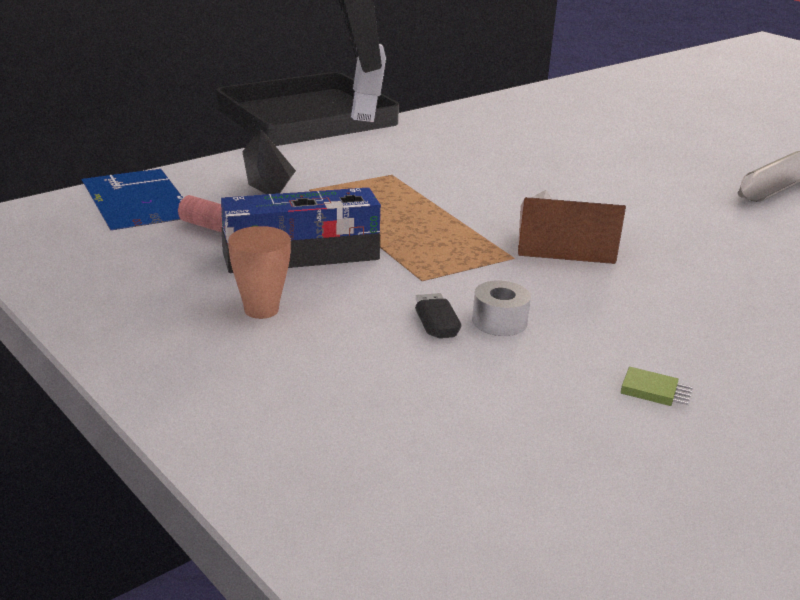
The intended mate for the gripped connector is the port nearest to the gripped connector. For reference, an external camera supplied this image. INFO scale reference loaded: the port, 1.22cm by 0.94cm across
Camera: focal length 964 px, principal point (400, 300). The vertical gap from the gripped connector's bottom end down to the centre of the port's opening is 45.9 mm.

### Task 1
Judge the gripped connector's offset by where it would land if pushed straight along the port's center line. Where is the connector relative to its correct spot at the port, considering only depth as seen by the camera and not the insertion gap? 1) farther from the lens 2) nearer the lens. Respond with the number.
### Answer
1
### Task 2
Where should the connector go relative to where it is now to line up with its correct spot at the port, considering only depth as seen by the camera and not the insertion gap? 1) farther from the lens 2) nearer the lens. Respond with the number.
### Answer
2
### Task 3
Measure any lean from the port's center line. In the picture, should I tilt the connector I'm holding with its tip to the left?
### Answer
No
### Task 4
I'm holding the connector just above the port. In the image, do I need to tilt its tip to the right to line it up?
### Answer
Yes
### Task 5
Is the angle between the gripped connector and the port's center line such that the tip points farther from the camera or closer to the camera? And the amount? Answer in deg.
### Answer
Closer, 7.8 degrees
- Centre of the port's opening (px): (351, 199)
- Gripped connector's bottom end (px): (362, 119)
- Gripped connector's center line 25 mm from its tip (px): (369, 74)
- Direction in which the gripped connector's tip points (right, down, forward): [-0.16, 0.92, 0.36]
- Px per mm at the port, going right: 1.7
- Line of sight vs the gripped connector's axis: 79.2 degrees
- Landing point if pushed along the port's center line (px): (360, 196)
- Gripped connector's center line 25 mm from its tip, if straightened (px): (363, 75)
